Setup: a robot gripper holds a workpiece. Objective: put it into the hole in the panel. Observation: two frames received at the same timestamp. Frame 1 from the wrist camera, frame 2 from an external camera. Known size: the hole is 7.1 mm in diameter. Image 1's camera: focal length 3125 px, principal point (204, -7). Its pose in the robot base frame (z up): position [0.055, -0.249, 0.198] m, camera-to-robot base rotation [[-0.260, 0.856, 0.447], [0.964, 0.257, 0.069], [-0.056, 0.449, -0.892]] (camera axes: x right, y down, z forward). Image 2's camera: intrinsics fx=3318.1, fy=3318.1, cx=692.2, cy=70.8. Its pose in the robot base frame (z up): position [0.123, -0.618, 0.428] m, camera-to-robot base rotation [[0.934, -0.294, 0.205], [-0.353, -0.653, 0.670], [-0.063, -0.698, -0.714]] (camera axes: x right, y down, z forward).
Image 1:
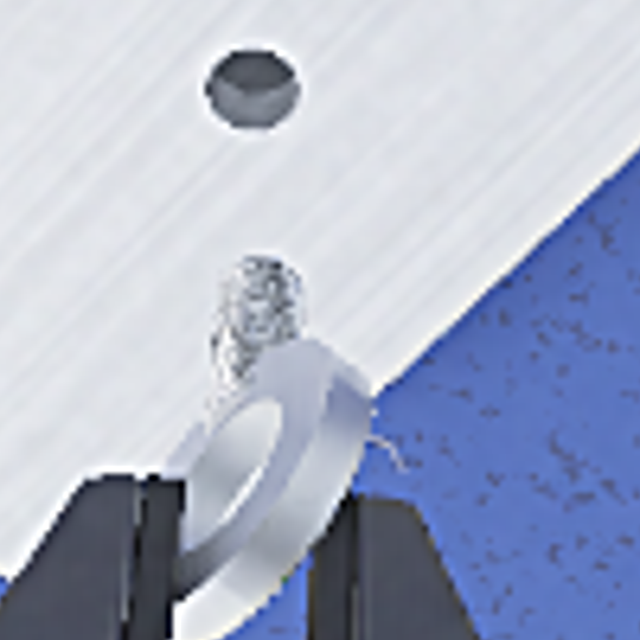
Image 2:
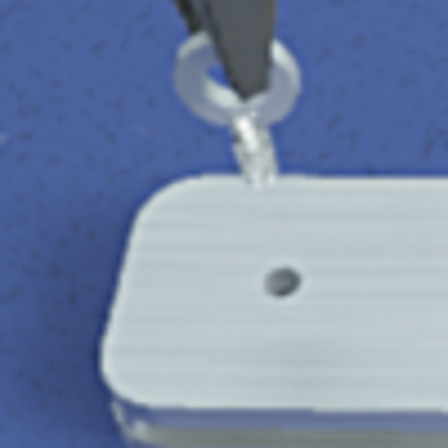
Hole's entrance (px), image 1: (252, 90)
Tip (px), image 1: (260, 289)
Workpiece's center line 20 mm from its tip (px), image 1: (246, 460)
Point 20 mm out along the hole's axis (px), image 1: (240, 228)
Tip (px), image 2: (259, 173)
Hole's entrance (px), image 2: (282, 282)
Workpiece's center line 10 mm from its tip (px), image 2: (249, 133)
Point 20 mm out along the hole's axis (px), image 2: (264, 205)
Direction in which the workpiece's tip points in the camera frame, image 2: [0.07, 0.69, 0.72]
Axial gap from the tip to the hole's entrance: 26.1 mm
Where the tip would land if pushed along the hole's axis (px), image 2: (282, 273)
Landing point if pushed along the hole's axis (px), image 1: (274, 103)

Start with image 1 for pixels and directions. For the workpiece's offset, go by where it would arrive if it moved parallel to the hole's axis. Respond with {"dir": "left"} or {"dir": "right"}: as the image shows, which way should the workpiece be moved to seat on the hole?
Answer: {"dir": "left"}

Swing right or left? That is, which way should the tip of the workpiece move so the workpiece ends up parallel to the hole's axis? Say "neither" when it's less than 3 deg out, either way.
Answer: neither

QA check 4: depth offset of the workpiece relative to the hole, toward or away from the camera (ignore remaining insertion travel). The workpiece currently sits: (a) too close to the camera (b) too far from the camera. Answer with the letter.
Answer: b
